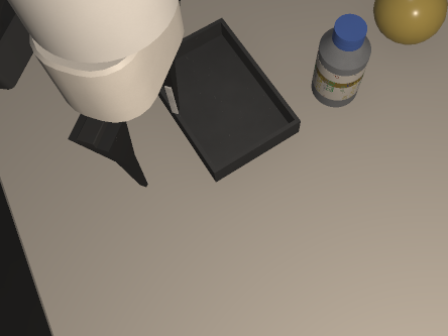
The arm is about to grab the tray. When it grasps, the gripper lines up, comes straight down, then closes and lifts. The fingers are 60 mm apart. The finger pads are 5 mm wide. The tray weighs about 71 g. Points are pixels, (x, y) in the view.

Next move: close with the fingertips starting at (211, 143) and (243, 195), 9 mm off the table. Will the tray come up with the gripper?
Yes
